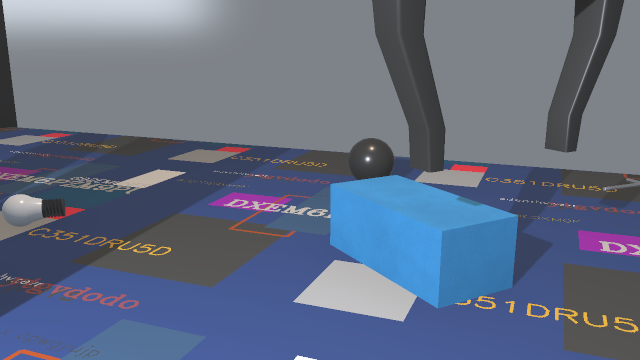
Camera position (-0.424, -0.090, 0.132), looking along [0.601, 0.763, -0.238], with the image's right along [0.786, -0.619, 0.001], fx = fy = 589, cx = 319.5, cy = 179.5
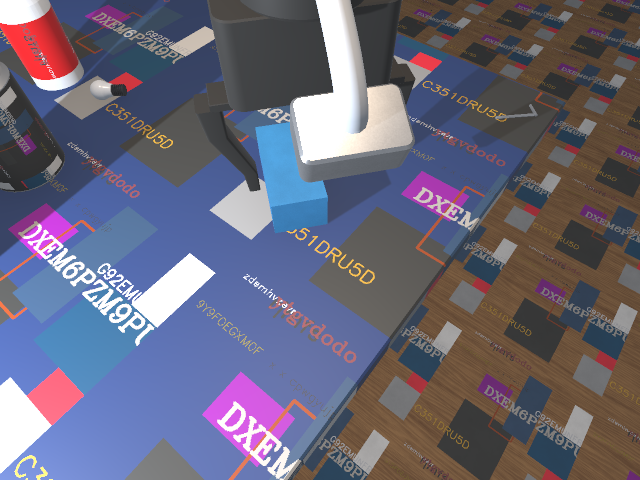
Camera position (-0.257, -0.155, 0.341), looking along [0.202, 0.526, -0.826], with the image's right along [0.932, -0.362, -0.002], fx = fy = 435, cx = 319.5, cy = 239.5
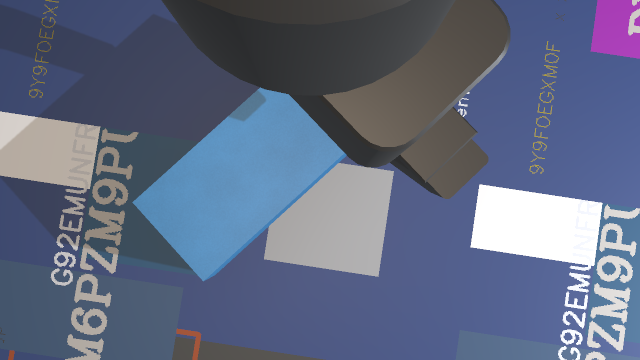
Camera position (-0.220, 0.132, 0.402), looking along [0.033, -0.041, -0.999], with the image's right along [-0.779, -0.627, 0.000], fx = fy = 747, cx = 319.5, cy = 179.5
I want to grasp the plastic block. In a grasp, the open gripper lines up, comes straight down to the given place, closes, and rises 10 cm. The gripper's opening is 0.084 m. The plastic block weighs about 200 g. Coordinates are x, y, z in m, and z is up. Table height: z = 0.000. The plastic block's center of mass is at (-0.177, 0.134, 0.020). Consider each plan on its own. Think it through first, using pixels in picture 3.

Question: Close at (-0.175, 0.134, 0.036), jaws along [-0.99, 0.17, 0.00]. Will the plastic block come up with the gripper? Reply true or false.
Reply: Open fingertips: (190, 101) and (302, 229)
Their height above the table: 0.036 m
Way in: clear.
The fingers overlap it by 0.005 m from their tips.
Width at the pads: 0.050 m
Once gripped, the pads press on it head-on.
Weight: about 200 g
Center of mass: (253, 170), 0.001 m horizontally from the middle of where it's gripped
The pads can hold that.
Answer: true

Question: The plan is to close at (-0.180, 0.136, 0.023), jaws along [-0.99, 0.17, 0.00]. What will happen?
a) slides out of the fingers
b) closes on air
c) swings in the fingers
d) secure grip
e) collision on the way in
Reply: Open fingertips: (200, 114) and (309, 238)
Their height above the table: 0.023 m
Way in: clear.
The fingers overlap it by 0.017 m from their tips.
Width at the pads: 0.051 m
Once gripped, the pads press on it head-on.
Weight: about 200 g
Center of mass: (253, 170), 0.002 m horizontally from the middle of where it's gripped
The pads can hold that.
Answer: d

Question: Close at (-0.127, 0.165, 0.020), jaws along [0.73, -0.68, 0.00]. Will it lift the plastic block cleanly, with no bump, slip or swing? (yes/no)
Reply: Open fingertips: (127, 76) and (149, 237)
Their height above the table: 0.020 m
Way in: clear.
The fingers overlap it by 0.020 m from their tips.
They only catch its edge, so the first finger pushes it aside.
Answer: no
